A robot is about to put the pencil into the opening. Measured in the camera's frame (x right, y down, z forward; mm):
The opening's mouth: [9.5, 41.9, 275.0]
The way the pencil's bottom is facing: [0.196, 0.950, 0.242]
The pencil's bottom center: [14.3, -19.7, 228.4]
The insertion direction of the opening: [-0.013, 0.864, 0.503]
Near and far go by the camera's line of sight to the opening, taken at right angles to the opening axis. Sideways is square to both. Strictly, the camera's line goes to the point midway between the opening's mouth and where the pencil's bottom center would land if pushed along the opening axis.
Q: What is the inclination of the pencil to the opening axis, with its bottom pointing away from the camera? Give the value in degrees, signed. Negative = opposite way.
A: -15
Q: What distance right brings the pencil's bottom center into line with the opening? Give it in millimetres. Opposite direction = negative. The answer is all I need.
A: -4.3
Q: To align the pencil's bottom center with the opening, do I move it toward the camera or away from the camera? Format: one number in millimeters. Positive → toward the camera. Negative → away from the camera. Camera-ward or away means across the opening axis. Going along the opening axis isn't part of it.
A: -9.1
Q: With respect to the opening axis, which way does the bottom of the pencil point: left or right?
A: right
